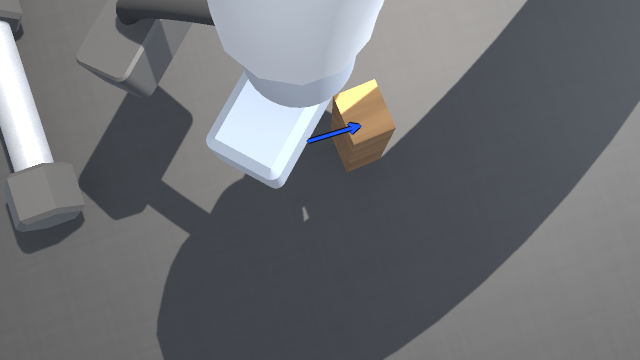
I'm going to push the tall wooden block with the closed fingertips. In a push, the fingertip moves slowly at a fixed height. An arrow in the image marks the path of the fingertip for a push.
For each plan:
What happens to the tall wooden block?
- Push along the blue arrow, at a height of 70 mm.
It starts to tip over.
